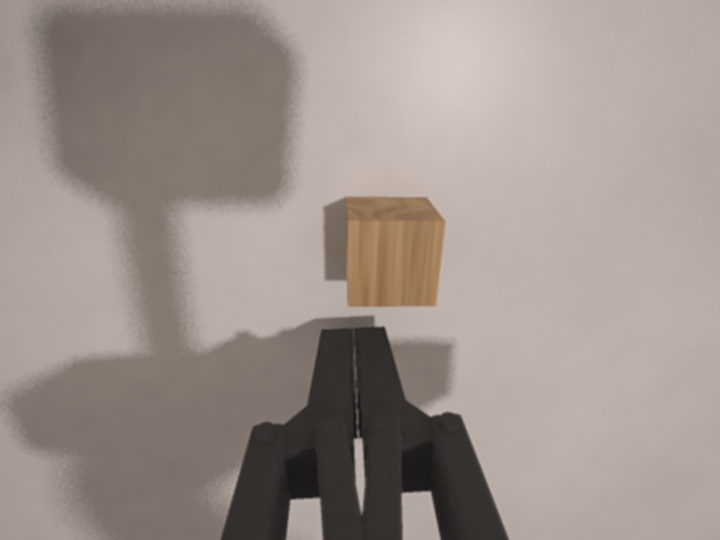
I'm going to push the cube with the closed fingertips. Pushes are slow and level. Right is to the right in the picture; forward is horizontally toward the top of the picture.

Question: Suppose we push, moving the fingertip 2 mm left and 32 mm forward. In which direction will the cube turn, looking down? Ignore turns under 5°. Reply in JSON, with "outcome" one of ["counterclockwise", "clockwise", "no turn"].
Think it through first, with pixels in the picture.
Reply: The push goes from (354, 348) to (347, 264).
In the picture, it goes mostly up.
The center of mass is at (389, 248).
The push's line passes left of the center of mass.
Pushing up, left of the center of mass, turns it clockwise.
Answer: {"outcome": "clockwise"}
